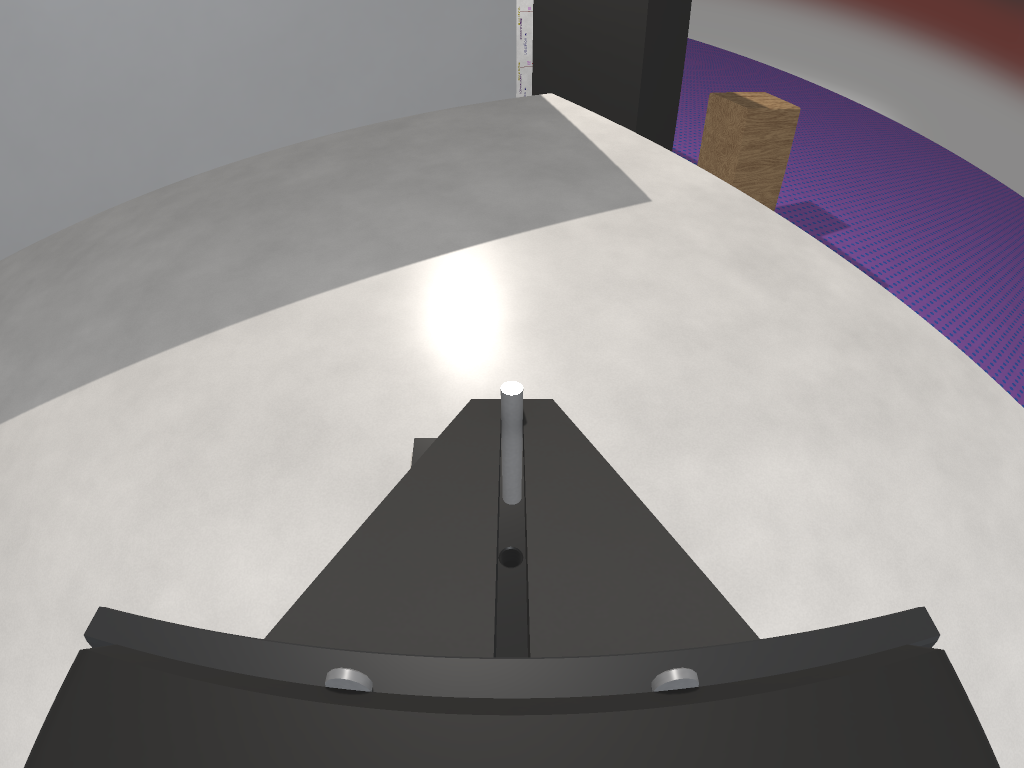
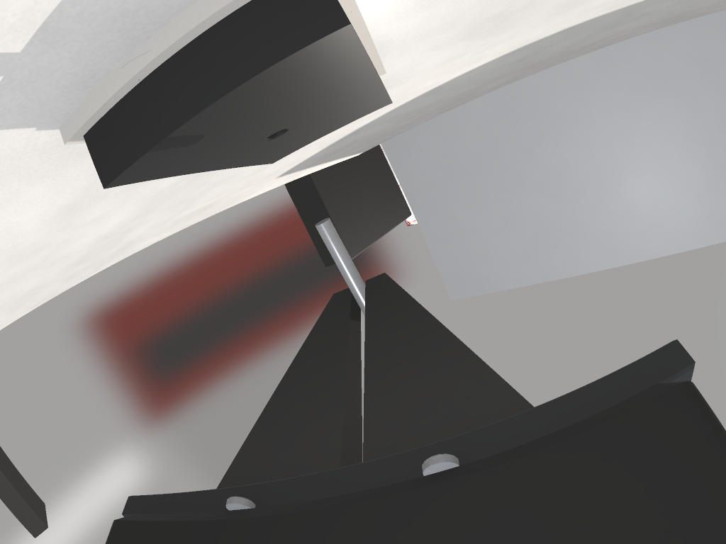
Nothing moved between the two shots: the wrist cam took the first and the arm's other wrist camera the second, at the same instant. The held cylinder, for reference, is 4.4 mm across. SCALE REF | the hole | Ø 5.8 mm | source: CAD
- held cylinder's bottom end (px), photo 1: (512, 497)
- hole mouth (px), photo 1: (511, 557)
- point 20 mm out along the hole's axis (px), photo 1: (510, 521)
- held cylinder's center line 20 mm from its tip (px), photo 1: (512, 437)
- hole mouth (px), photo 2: (277, 134)
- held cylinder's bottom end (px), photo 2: (322, 221)
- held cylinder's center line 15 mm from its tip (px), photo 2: (347, 268)
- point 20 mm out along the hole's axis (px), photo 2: (310, 202)
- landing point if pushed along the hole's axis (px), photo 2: (280, 135)
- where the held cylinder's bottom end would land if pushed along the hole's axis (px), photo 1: (512, 547)
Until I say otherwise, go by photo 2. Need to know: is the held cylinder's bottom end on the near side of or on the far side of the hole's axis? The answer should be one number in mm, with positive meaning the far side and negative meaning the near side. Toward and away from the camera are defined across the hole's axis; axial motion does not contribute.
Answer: +3.1
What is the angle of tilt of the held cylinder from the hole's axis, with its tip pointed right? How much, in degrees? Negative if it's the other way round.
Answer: -2
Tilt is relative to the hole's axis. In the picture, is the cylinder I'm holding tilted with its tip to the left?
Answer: Yes
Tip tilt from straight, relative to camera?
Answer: 7° toward the camera.
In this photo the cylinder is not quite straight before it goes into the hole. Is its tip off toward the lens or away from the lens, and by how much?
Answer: Toward the lens, 7°
